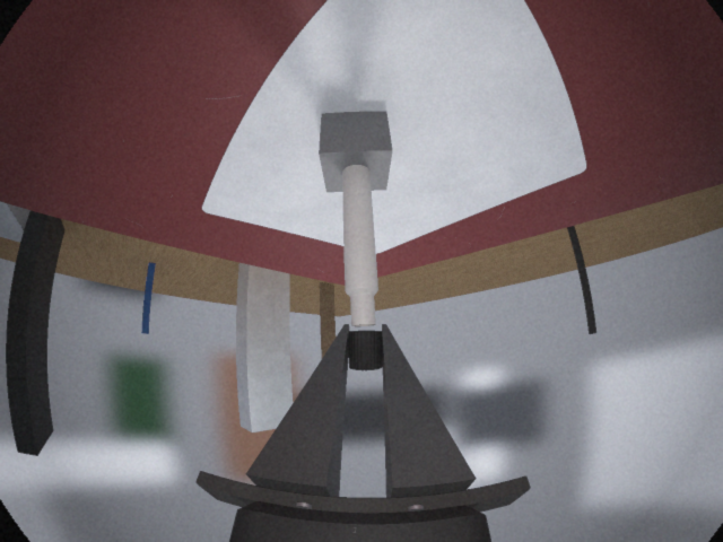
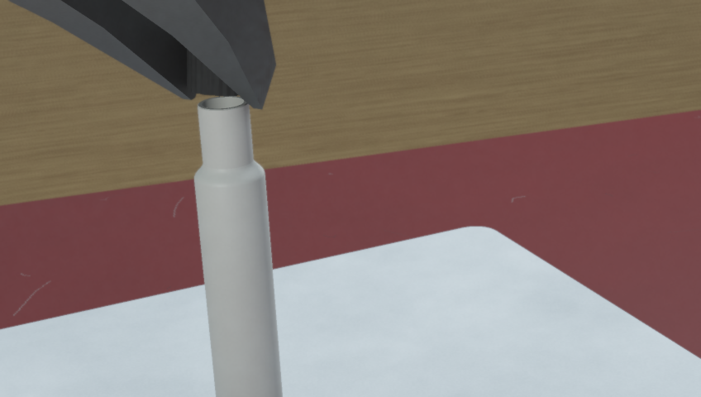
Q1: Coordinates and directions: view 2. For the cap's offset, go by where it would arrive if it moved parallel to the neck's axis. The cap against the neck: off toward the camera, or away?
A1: away

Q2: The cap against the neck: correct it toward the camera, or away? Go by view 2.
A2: toward the camera

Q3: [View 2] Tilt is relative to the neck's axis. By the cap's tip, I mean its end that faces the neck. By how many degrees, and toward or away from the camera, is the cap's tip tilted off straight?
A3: 4 degrees, toward the camera.

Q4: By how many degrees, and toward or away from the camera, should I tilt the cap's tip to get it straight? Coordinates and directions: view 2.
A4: 4 degrees, away from the camera.

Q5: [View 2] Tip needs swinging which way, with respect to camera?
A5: Away from the camera.

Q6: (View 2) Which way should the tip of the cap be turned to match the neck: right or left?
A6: Right
